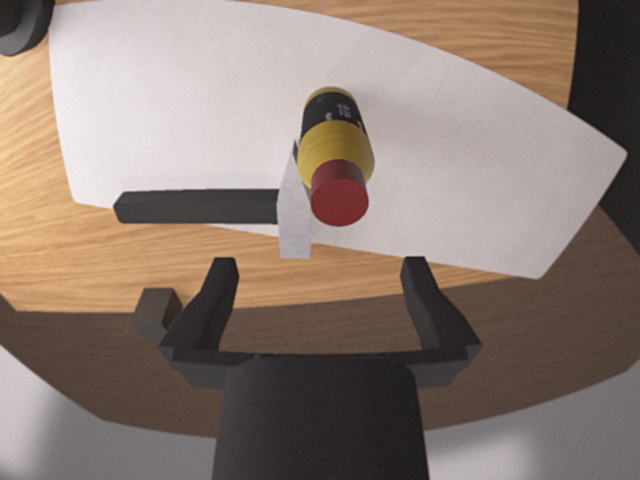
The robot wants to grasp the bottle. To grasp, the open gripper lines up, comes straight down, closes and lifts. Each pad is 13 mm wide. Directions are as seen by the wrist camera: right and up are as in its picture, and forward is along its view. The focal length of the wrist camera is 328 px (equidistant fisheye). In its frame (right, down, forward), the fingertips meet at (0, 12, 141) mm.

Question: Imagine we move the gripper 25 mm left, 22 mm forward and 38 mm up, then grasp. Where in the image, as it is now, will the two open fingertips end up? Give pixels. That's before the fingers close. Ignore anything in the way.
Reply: (202, 190) and (341, 188)

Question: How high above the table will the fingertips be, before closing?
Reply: 117 mm

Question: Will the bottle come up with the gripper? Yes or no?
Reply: No

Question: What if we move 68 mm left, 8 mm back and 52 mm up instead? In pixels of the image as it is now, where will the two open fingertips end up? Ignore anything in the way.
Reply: (105, 158) and (243, 146)

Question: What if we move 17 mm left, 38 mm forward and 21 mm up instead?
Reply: (224, 224) and (354, 223)

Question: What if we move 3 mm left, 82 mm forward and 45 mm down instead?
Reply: (263, 321) and (366, 320)

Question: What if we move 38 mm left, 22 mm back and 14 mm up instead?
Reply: (137, 236) and (314, 235)

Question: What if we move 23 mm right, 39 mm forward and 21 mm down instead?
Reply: (295, 299) and (422, 296)

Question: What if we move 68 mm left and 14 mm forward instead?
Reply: (125, 262) and (252, 264)

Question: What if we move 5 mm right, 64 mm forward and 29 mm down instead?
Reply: (270, 304) and (383, 303)

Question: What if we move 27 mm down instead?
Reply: (239, 326) and (399, 326)
